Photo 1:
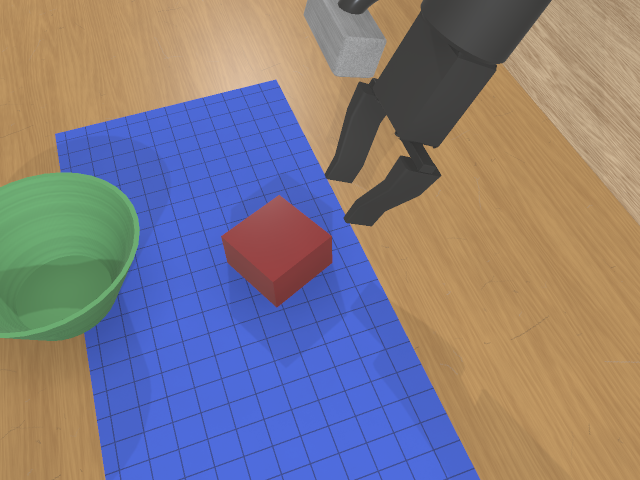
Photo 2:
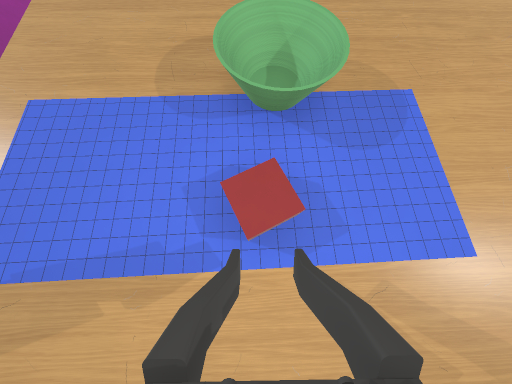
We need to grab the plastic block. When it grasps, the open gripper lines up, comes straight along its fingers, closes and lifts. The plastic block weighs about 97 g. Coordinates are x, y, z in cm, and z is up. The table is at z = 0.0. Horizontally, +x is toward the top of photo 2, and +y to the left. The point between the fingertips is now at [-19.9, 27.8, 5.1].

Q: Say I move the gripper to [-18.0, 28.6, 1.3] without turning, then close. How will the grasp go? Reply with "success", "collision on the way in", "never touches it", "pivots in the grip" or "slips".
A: slips

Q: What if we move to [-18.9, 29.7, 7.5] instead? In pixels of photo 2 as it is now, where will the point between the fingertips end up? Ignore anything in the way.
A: [238, 249]

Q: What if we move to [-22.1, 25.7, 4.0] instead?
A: [296, 294]

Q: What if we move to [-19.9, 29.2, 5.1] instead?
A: [247, 262]

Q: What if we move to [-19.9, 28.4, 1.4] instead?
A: [257, 259]

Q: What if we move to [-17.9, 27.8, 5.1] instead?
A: [266, 234]

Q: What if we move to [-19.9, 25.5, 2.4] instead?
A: [292, 260]

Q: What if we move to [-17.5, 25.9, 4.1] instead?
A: [289, 230]
